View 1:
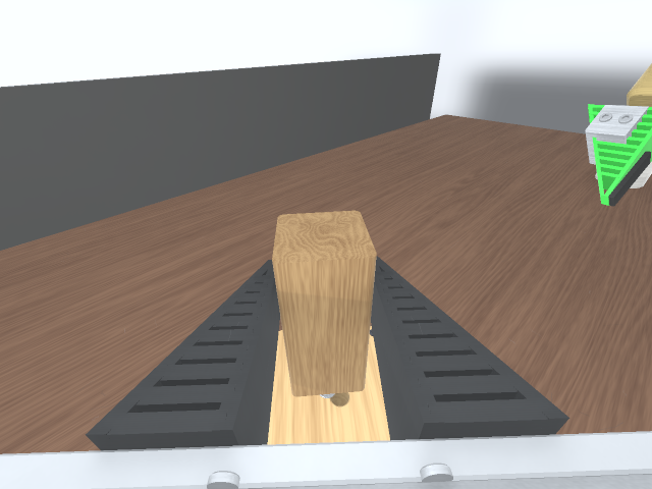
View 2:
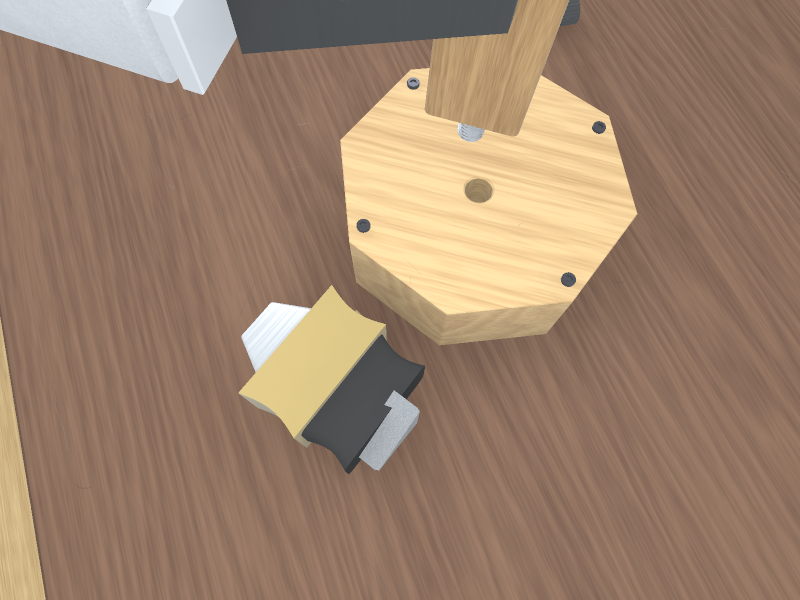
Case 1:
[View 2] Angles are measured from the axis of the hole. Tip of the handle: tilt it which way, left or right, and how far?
2° to the right
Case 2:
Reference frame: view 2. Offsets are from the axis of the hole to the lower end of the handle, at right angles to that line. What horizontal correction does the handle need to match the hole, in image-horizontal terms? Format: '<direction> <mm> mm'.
right 8.0 mm
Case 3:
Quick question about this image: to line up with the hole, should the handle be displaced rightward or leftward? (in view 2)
It should be displaced rightward.
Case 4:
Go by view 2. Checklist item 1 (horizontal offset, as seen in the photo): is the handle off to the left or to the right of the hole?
Left
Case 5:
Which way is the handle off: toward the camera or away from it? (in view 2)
Away from the camera, 8.1 mm.
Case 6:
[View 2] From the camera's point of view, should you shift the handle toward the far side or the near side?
The near side
